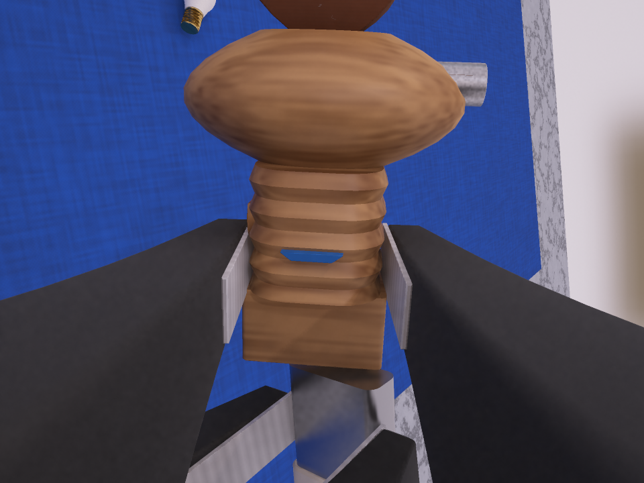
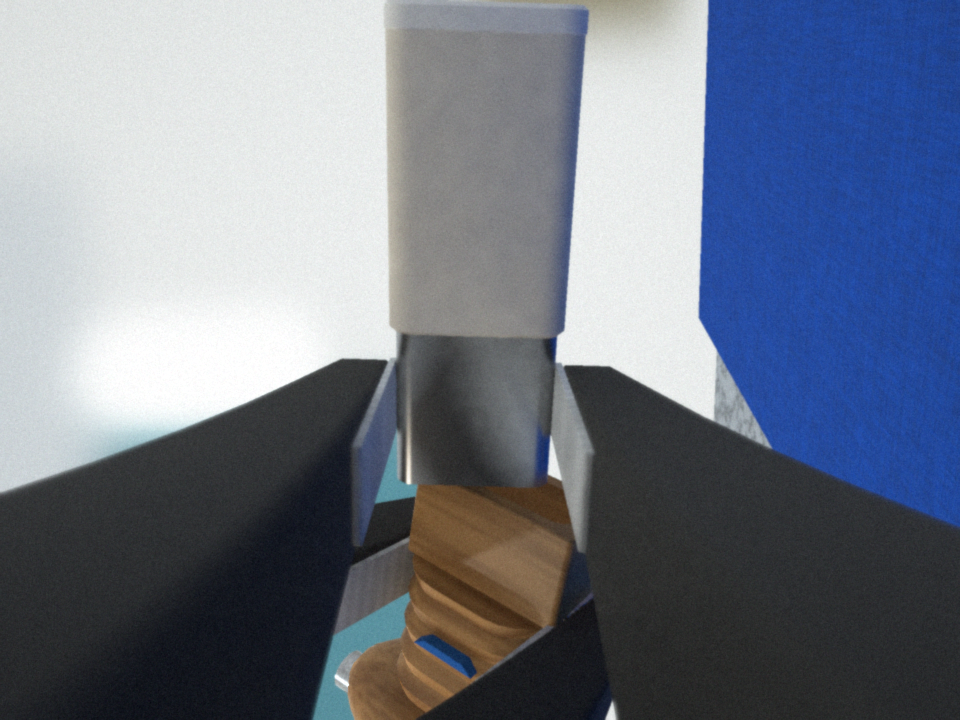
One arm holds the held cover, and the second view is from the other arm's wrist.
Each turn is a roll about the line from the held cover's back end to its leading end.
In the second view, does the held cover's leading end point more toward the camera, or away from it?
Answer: toward

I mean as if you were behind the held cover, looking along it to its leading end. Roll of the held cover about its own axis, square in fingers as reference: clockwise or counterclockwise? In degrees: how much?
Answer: clockwise, 5°

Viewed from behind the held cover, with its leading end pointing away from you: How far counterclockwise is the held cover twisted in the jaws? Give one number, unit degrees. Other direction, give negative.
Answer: -5

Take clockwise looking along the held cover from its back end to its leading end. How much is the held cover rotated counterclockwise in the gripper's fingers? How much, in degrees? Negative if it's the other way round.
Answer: -5

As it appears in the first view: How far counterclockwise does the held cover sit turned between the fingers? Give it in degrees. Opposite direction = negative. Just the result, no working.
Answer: -5
